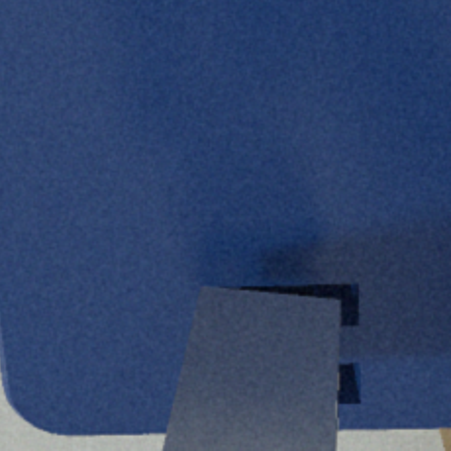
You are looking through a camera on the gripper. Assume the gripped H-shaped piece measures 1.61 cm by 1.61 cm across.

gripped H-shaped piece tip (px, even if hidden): [270, 349]
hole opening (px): [286, 346]
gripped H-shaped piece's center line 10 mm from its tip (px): [262, 410]
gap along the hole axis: 6 mm
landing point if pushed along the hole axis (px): [266, 314]
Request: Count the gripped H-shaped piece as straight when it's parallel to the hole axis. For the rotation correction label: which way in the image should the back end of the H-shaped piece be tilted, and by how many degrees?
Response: Right, 8°
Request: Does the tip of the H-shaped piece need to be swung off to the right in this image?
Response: No.
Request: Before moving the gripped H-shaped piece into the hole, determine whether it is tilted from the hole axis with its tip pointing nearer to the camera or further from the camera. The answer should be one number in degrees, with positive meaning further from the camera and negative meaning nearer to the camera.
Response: 4
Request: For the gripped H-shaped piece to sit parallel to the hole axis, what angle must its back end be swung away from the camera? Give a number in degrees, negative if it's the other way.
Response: 4
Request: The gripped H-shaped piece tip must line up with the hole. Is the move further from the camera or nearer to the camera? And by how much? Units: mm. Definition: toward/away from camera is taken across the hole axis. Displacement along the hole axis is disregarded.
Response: further, 5 mm
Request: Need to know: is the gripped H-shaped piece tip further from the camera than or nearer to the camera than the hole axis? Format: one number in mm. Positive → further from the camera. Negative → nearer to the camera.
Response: -5
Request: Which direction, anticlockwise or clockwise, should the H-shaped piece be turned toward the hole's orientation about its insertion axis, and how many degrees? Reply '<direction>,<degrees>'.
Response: anticlockwise,2
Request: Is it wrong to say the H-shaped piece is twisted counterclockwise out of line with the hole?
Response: Yes
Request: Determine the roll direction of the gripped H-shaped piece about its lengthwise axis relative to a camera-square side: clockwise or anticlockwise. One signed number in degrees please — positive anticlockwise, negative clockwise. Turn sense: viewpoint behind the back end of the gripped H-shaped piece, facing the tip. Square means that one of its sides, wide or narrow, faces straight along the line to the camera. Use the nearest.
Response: 6
